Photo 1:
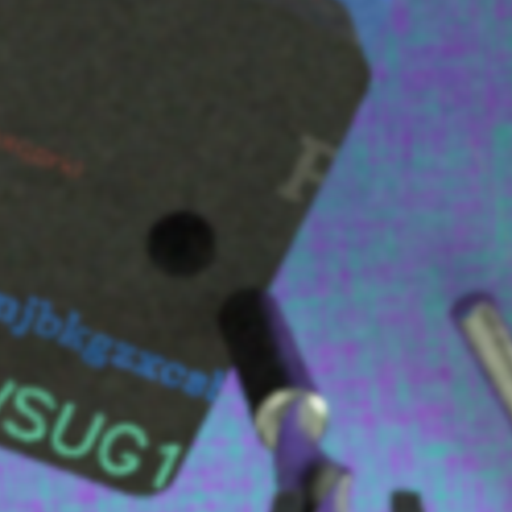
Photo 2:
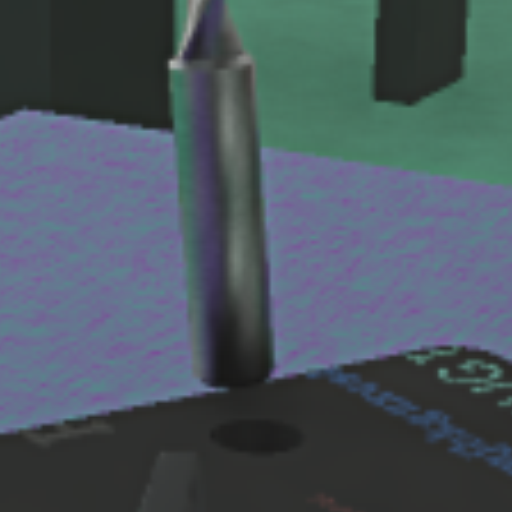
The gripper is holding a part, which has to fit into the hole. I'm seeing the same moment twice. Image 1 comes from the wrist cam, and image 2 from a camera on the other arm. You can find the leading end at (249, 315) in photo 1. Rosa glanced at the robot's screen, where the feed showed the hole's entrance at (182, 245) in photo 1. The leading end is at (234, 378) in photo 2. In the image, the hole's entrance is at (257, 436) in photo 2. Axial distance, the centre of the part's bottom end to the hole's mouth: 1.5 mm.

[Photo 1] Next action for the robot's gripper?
Tilt the part's rear end 6° left, pivoting on its leading end. Move the part 7.9 mm left and 9.6 mm towards the camera. Then slide it straight in.
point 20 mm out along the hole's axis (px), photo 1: (183, 307)
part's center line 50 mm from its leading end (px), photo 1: (321, 498)
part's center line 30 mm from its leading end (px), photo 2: (213, 83)
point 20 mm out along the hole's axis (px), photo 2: (264, 237)
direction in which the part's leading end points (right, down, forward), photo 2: [0.05, 0.95, 0.30]
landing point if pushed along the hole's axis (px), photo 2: (234, 392)
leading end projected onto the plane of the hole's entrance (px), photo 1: (248, 311)
